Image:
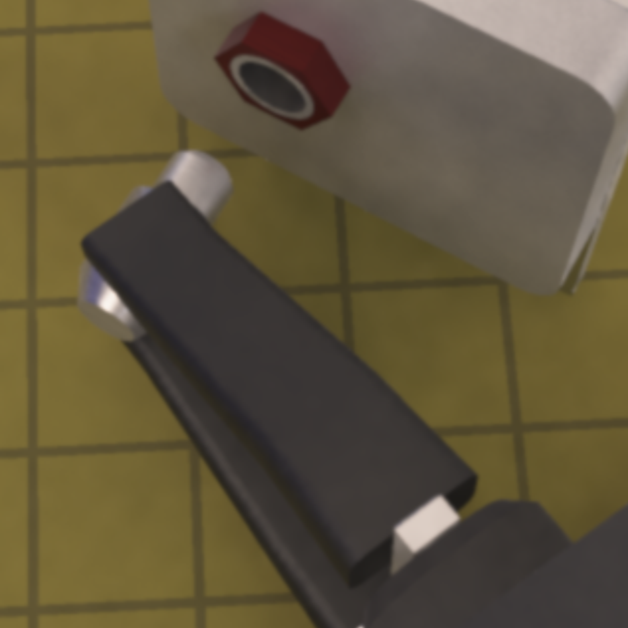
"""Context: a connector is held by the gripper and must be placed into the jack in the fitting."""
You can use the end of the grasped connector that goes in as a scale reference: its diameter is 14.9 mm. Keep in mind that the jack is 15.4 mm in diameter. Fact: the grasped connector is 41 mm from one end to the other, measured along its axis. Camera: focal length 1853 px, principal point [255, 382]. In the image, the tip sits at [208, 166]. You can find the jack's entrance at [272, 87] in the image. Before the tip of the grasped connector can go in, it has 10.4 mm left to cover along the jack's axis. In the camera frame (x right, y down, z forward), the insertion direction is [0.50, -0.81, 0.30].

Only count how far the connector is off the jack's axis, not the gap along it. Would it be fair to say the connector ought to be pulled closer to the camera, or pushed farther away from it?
pulled
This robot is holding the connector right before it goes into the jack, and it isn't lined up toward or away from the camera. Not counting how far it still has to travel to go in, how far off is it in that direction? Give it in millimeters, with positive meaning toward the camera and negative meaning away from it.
-27.5 mm
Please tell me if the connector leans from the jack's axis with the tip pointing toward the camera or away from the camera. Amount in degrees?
0 degrees
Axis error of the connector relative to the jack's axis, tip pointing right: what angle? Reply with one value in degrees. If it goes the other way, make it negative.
0
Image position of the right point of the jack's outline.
[304, 109]
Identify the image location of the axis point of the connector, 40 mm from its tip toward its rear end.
[107, 318]
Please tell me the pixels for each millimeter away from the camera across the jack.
2.2
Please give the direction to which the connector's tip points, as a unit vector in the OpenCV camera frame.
[0.51, -0.81, 0.30]
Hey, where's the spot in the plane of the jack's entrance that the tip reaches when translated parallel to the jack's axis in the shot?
[233, 128]
